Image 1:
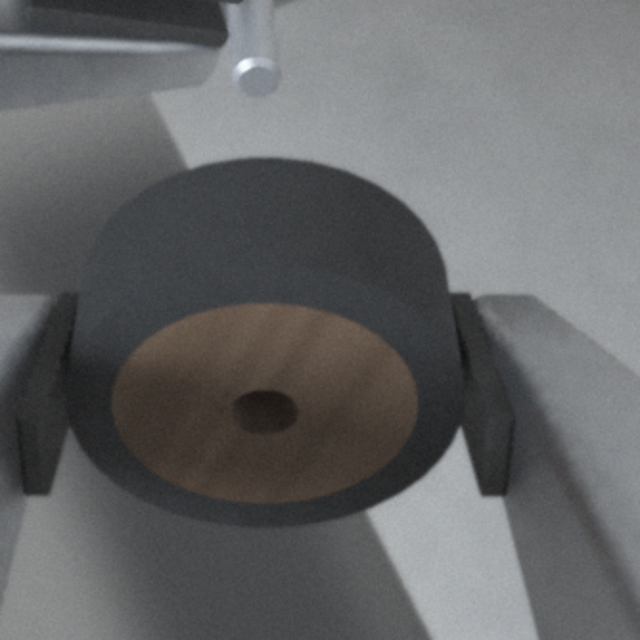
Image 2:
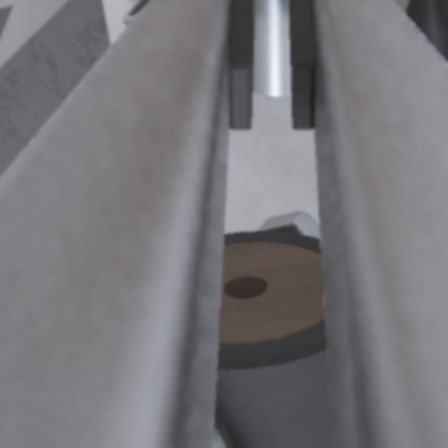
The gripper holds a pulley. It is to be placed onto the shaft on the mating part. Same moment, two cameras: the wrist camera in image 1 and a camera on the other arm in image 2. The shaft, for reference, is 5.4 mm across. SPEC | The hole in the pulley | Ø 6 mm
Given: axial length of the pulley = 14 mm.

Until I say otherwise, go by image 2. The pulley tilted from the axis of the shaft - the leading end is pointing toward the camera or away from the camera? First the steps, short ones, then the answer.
Leading end at x=245, y=287
10 mm back along its center line: x=250, y=355
If it were straight, that would be at x=246, y=351
The difference has a component of 4.1 px toward the camera
At about 4.79 px/mm, that's 4.1 / 4.79 = 0.9 mm
Its rear end leans asin(0.9 / 10) = 5° that way, so its leading end points away from the camera
Answer: away

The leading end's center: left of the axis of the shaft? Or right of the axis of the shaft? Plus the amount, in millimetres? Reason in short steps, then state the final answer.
Leading end at x=245, y=287, shaft at x=272, y=92
Gap along the axis ≈ 27.8 mm
Pushed straight on, it lands at x=241, y=92
Its miss has a component of 31.1 px left
Scale that way ≈ 8.19 px/mm
Offset = 31.1 / 8.19 = 3.8 mm
Answer: left, 3.8 mm

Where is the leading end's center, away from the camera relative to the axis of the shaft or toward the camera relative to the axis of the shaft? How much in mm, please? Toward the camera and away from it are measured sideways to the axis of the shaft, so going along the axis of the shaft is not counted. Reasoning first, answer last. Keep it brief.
Image 2: leading end at x=245, y=287, shaft at x=272, y=92
Image 1: leading end at x=264, y=297, shaft at x=257, y=81
Let g be the gap along the axis, d the offset away from image 2's camera, and s the offset to the right in image 2
s ≈ -3.8 mm
In image 2 it looks 25.4 mm out along the axis: 0.92 g - 0.39 d - 0.01 s = 25.4
In image 1 it looks -1.3 mm across the axis (right is positive): 0.91 d + 0.41 s = -1.3
Solving: g = 27.7 mm, d = 0.3 mm
Answer: away, 0.3 mm

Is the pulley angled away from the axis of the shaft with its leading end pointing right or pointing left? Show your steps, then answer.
Leading end at x=245, y=287
10 mm back along its center line: x=250, y=355
If it were straight, that would be at x=246, y=351
The difference has a component of 3.8 px right
At about 7.47 px/mm, that's 3.8 / 7.47 = 0.5 mm
Its rear end leans asin(0.5 / 10) = 3° that way, so its leading end points left
Answer: left
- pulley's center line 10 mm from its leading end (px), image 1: x=264, y=375
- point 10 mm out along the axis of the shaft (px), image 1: x=263, y=143
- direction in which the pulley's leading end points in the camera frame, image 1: [0.01, -0.71, 0.70]
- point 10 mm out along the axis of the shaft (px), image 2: x=273, y=166
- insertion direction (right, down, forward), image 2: [-0.01, -0.95, -0.32]
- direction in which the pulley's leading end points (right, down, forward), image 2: [-0.06, -0.97, -0.24]
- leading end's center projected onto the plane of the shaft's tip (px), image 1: x=248, y=108
